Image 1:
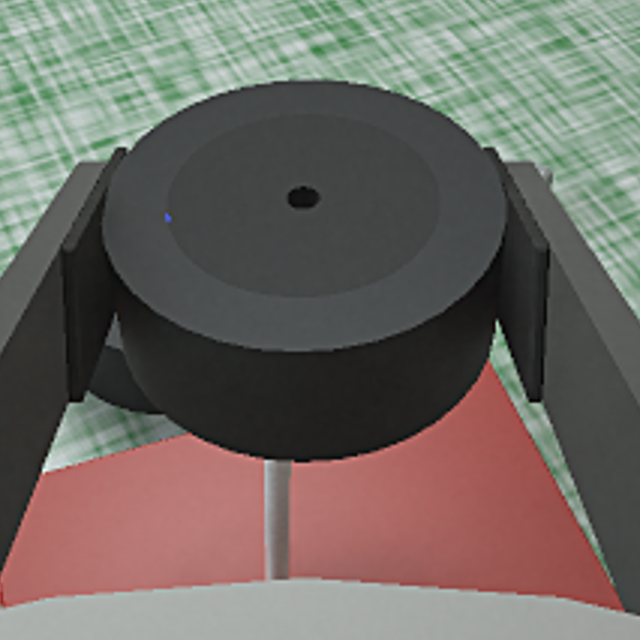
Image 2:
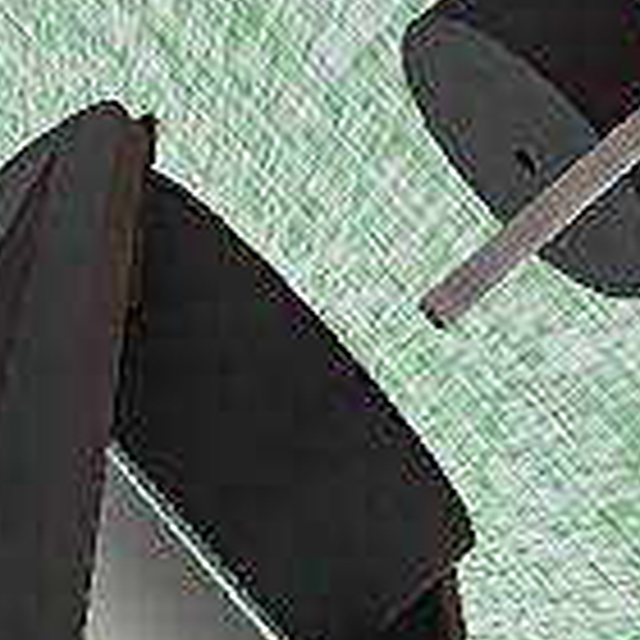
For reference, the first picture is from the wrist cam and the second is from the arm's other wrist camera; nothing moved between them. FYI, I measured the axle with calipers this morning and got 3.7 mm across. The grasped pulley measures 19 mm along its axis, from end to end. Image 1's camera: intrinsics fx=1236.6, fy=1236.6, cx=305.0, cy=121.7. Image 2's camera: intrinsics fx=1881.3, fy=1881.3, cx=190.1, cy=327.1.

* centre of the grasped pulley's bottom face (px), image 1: (307, 311)
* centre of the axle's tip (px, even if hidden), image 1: (277, 389)
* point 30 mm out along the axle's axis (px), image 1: (278, 231)
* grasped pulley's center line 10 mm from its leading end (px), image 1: (305, 254)
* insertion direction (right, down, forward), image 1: [-0.02, 0.74, 0.67]
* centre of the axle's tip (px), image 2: (431, 316)
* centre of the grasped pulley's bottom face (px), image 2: (305, 354)
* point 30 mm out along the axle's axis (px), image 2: (190, 527)
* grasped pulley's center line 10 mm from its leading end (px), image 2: (225, 425)
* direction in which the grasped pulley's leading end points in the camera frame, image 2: [0.75, -0.66, 0.09]
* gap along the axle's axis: 11 mm
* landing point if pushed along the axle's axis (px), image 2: (392, 279)
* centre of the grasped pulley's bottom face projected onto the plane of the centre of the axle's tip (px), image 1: (306, 364)
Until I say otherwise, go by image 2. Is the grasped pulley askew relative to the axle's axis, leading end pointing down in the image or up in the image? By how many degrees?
1 deg up
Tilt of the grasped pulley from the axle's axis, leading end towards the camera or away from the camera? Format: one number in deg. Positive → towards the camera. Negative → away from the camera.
5
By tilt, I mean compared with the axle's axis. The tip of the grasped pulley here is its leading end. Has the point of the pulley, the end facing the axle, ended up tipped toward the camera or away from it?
Toward the camera
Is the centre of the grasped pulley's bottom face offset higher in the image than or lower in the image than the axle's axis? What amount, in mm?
5 mm higher
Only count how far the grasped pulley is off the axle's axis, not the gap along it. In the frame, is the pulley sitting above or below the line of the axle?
Above
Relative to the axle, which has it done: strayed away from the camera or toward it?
away
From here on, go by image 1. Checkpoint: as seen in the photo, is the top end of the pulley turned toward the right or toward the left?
left
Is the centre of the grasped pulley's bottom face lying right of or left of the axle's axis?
right
